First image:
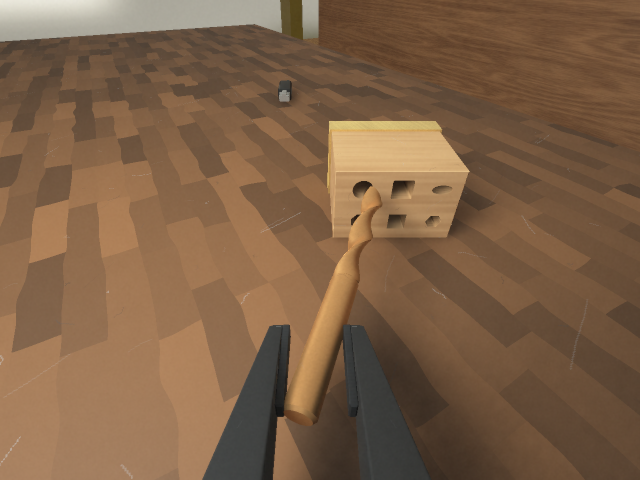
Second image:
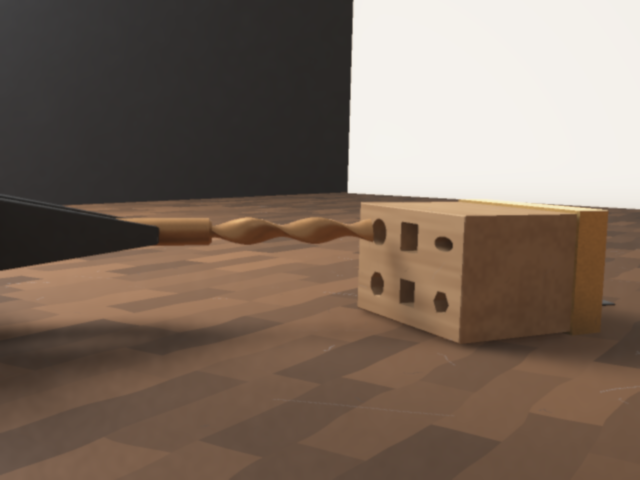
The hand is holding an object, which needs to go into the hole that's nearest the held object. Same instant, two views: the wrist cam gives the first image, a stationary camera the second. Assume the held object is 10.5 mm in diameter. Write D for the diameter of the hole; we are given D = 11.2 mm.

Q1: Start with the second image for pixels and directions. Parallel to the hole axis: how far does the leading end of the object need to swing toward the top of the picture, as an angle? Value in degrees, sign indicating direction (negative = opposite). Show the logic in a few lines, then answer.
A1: Leading end at (371, 230)
50 mm back along its center line: (244, 231)
If it were straight, that would be at (254, 233)
The difference has a component of 2.3 px toward the top of the picture
At about 2.69 px/mm, that's 2.3 / 2.69 = 0.9 mm
Its tail end leans asin(0.9 / 50) = 1° that way, so its leading end points toward the bottom of the picture
=> 1
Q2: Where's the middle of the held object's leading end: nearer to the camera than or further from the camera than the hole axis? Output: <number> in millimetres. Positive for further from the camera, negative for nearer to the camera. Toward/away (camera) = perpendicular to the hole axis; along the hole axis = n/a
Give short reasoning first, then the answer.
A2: The second image: leading end at (371, 230), hole at (378, 232)
The first image: leading end at (375, 194), hole at (363, 190)
Let g be the gap along the axis, d the offset away from the second image's camera, and s the offset downward in the second image
s ≈ -0.9 mm
In the second image it looks 2.9 mm out along the axis: 0.84 g + 0.54 d = 2.9
In the first image it looks 5.5 mm across the axis (right is positive): -0.99 d - 0.16 s = 5.5
Solving: g = 6.9 mm, d = -5.4 mm
=> -5.4
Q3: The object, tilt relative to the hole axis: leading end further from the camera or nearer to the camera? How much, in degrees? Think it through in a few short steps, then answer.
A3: If it were straight, the object would be seen about 58° from end-on
It's seen about 76° from end-on
Its tail end leans 76 - 58 = 18° further from the camera, so its leading end points nearer to the camera
=> 18° nearer
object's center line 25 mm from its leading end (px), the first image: (365, 223)
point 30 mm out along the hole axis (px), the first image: (370, 223)
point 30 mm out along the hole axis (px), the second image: (313, 234)
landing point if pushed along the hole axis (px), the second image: (386, 229)
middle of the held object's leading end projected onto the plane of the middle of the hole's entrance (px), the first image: (373, 187)
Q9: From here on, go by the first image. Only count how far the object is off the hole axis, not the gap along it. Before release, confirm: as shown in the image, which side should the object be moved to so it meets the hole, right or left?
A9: Left
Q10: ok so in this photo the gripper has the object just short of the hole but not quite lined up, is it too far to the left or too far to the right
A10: too far to the right
